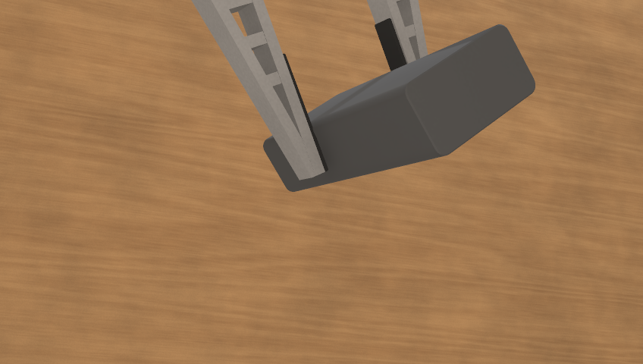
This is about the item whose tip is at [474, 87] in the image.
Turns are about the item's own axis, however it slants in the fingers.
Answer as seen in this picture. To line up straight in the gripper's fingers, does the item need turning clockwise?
Yes
